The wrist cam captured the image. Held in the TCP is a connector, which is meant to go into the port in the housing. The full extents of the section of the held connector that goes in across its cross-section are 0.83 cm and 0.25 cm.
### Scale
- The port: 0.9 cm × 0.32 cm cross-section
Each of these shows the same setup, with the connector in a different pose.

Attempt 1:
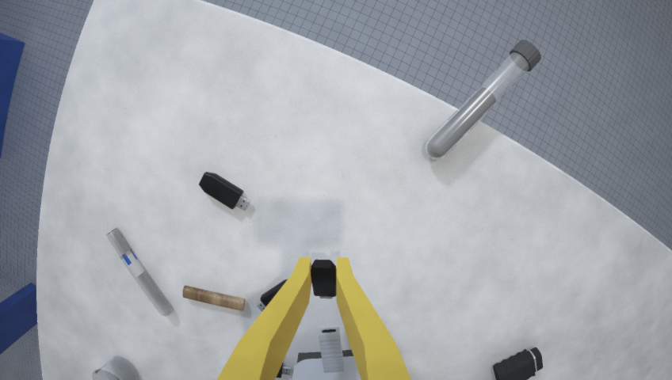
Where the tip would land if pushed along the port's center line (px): [330, 329]

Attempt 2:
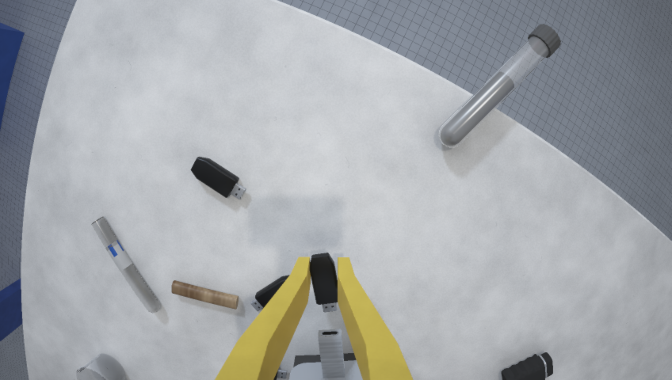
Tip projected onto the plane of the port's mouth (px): [332, 327]

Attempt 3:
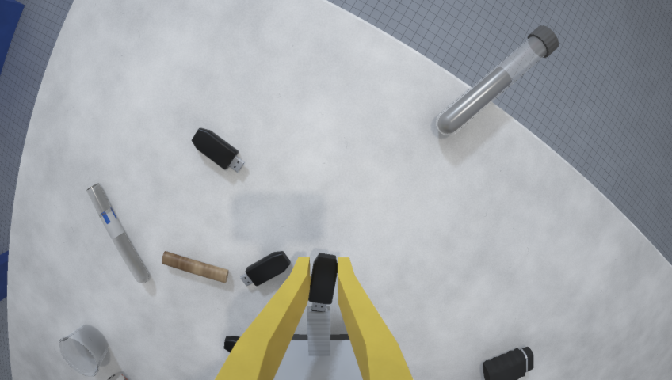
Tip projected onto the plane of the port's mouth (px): [318, 310]

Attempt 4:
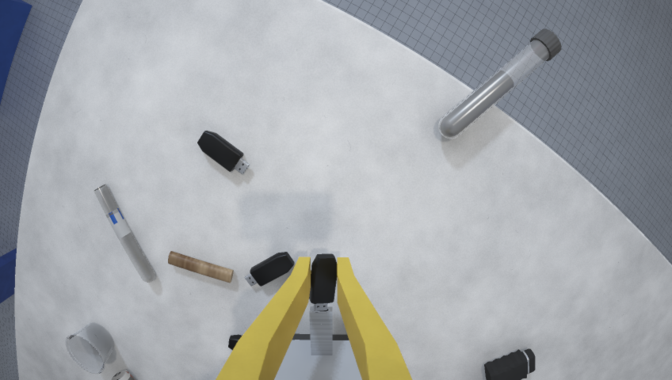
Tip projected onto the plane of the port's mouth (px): [320, 313]

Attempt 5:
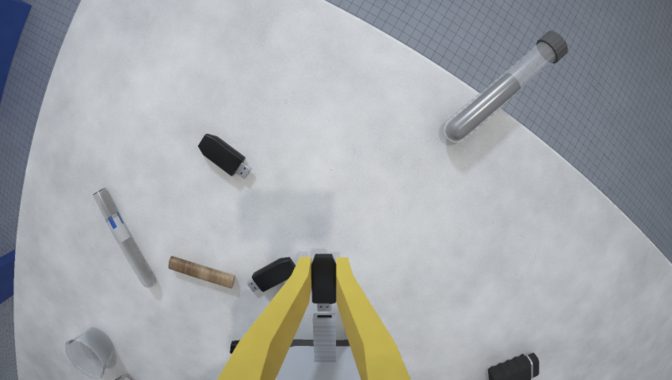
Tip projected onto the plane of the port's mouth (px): [324, 316]

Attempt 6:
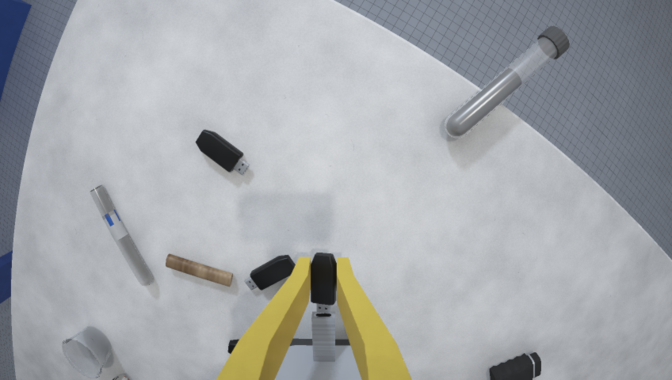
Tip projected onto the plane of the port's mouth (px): [323, 315]

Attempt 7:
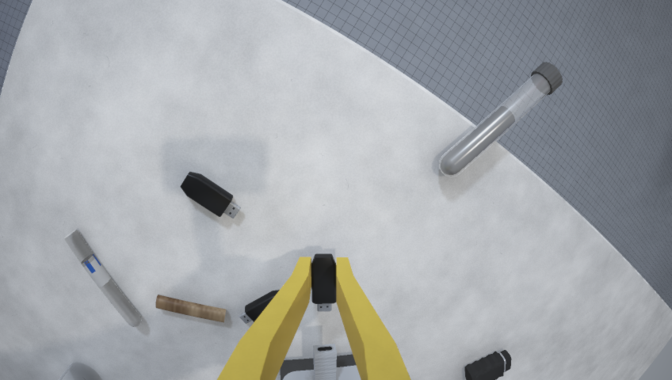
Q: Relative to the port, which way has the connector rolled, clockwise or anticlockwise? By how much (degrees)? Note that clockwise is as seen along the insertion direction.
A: Clockwise, 7°
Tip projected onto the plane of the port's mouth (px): [324, 342]

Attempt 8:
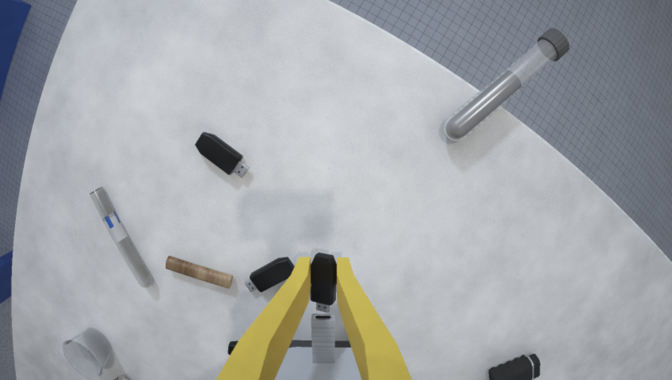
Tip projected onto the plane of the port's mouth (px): [322, 314]
